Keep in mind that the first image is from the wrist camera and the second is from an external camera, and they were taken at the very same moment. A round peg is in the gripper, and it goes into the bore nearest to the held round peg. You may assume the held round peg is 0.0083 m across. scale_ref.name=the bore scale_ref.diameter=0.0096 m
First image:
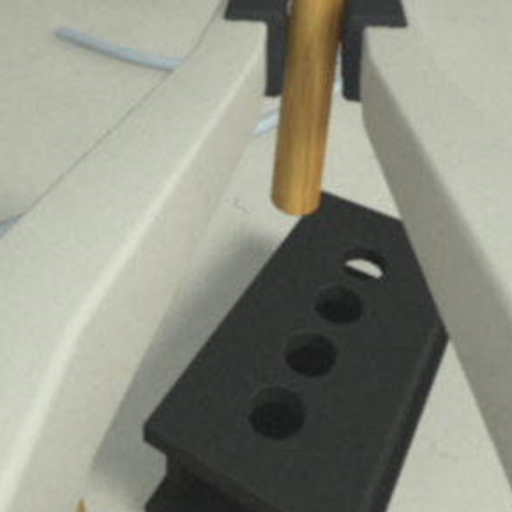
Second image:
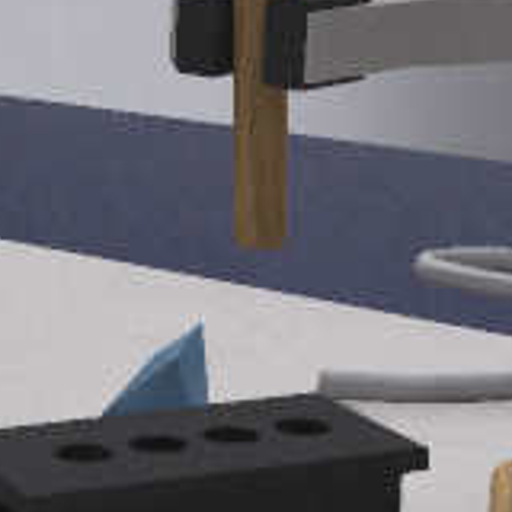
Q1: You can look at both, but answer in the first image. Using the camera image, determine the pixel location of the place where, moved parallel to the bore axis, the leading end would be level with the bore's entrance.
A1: (285, 350)
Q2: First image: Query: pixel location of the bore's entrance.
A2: (309, 352)
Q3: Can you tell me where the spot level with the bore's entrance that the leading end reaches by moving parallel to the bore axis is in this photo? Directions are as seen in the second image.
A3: (253, 440)
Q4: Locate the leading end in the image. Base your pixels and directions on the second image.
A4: (260, 245)
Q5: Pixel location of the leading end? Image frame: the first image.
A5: (294, 203)
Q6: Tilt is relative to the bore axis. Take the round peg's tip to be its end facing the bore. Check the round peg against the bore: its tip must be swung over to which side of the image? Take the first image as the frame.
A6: Right
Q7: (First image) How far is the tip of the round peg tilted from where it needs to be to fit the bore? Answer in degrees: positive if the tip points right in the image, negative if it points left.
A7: -3°
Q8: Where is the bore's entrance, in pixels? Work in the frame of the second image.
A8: (231, 434)
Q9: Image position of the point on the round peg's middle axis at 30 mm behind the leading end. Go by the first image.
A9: (312, 44)
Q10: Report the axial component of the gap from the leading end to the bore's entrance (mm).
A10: 32.3 mm
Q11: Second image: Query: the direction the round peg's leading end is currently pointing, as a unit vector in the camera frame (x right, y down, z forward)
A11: [0.04, 0.97, 0.25]
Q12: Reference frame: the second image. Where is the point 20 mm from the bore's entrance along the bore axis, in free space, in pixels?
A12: (234, 316)
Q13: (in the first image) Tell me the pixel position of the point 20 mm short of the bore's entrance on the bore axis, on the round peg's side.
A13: (316, 263)
